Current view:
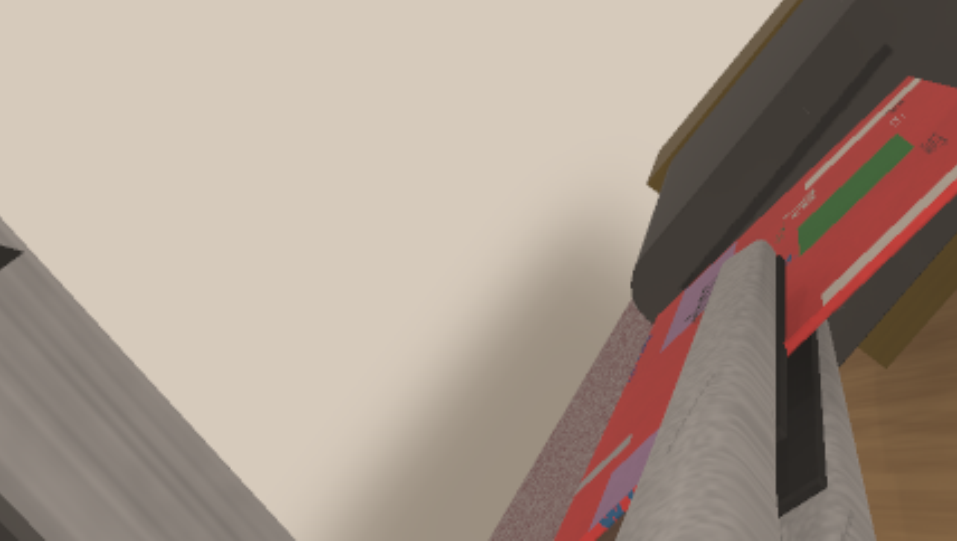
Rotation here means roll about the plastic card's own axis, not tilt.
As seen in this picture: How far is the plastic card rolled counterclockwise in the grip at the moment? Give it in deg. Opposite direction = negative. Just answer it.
7
